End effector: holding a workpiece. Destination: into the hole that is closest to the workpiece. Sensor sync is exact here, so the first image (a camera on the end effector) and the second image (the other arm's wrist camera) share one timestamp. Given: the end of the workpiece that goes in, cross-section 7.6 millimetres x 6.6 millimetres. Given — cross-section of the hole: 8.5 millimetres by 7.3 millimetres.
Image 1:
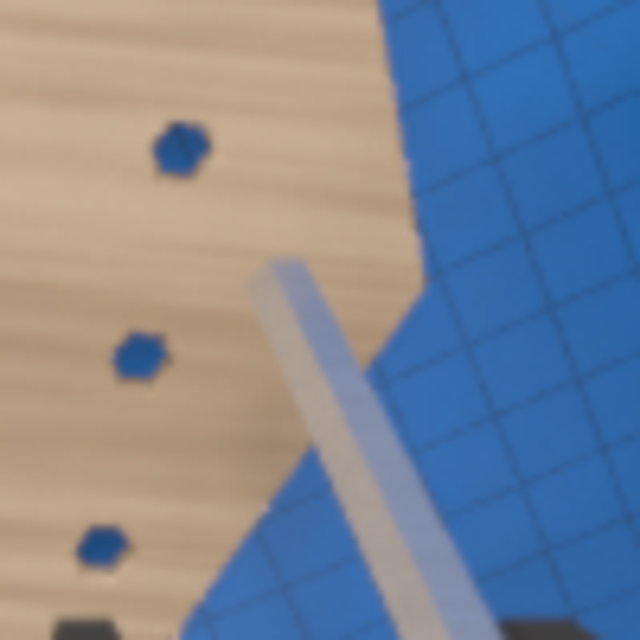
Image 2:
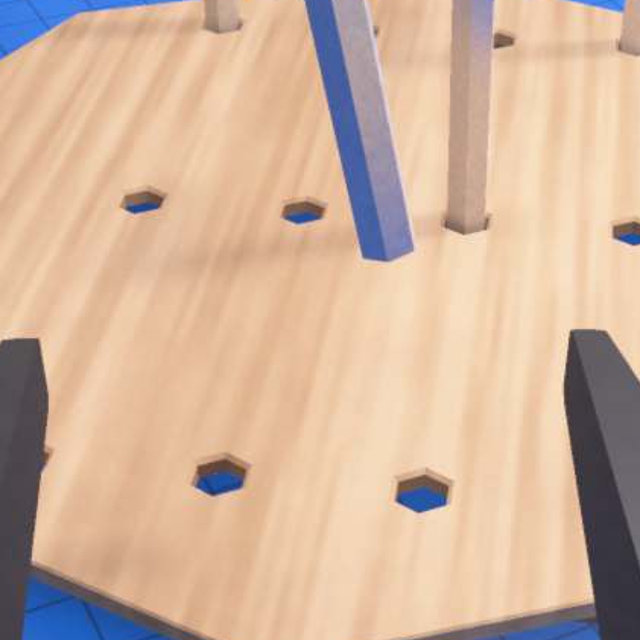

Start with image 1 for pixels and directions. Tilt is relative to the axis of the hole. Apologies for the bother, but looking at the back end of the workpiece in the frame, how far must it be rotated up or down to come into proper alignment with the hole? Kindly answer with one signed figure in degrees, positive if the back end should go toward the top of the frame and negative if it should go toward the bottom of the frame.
+11°
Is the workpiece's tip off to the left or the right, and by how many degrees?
The right, 4°
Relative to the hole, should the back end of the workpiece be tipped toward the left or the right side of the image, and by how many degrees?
Toward the right side, 4 degrees
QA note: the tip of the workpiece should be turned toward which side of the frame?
Left
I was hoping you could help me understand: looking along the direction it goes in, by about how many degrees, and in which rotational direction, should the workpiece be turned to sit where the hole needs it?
6° clockwise
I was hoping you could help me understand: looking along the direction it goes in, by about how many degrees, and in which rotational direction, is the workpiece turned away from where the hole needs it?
6° counterclockwise
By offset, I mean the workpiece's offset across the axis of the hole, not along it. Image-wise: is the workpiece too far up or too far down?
Too far down
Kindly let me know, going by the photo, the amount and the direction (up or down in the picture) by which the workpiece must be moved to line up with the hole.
Up, 4.5 mm
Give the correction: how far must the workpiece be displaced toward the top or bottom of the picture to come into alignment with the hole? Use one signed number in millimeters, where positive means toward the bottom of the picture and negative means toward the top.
-4.5 mm
